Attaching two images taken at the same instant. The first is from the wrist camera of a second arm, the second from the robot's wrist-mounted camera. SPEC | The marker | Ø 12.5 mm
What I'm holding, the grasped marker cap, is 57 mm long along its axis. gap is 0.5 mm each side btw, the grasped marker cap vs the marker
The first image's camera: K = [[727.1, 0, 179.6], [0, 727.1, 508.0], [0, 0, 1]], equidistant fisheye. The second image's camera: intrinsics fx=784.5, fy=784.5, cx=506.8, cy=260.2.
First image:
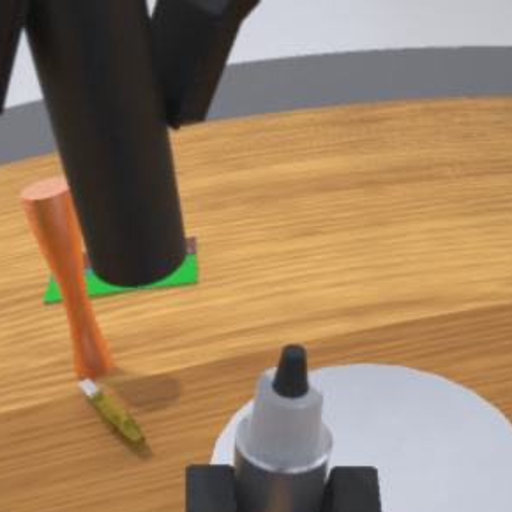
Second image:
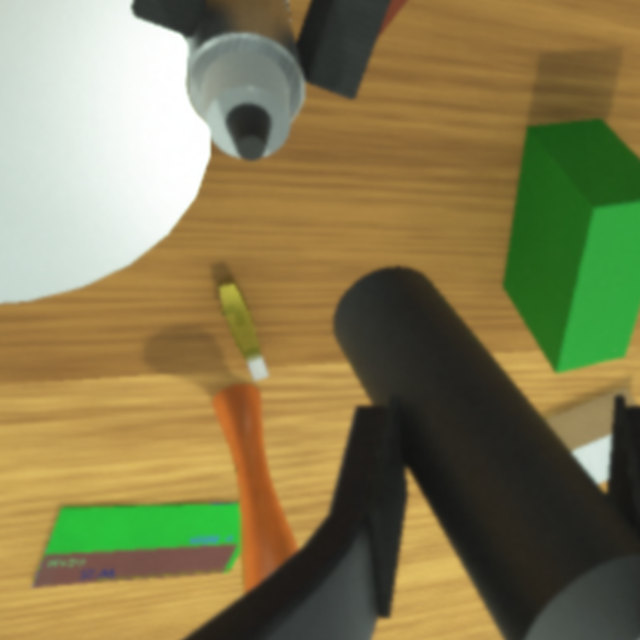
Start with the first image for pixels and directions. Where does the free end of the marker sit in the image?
(294, 350)
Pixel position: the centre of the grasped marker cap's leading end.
(138, 256)
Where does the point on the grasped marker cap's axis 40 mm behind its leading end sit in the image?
(91, 40)
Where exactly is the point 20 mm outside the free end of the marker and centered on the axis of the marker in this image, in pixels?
(306, 240)
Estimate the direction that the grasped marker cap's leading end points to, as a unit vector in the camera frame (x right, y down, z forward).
[0.12, 0.50, 0.86]
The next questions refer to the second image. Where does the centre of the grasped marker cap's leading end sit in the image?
(386, 314)
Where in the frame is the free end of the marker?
(250, 148)
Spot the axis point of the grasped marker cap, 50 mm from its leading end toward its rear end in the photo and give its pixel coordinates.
(557, 564)
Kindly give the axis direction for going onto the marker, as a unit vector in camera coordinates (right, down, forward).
[-0.29, -0.59, 0.76]
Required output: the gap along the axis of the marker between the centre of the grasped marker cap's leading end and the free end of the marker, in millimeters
9 mm
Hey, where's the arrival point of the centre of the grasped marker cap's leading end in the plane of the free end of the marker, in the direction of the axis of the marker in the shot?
(376, 278)
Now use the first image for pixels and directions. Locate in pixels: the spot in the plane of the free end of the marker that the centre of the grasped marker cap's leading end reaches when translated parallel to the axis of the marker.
(140, 299)
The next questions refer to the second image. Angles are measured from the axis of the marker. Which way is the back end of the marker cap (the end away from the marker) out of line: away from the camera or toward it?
Toward it
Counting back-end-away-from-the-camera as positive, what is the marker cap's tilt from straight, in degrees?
-6.3 degrees
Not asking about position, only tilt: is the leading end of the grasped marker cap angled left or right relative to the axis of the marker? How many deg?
left, 11.1°
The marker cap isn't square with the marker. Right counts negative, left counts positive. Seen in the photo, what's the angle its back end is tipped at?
-11.1°
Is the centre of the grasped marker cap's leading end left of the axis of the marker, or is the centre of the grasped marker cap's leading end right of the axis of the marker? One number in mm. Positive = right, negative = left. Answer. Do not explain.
+14
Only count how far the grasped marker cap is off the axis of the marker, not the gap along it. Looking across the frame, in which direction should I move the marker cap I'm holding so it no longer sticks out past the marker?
To the left.
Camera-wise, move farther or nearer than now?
Nearer
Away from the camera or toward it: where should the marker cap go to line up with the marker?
Toward it
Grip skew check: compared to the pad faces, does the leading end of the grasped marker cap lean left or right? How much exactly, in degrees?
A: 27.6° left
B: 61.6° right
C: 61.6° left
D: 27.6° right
A
